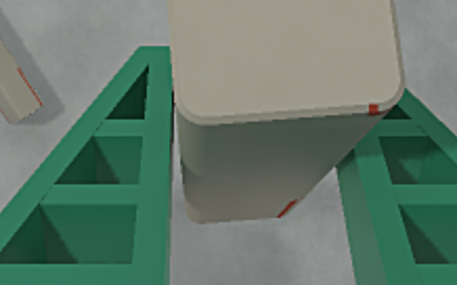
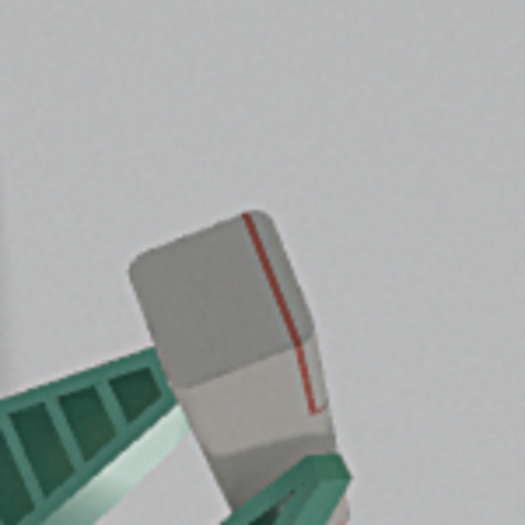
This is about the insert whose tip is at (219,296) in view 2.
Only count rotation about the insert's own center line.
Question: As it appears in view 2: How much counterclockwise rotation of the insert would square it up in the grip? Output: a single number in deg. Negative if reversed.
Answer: 5
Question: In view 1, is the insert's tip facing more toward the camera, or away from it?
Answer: away
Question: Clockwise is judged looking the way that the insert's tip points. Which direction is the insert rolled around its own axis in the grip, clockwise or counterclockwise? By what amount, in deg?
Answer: 5° counterclockwise
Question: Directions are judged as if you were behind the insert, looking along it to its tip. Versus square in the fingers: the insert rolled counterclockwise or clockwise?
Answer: counterclockwise
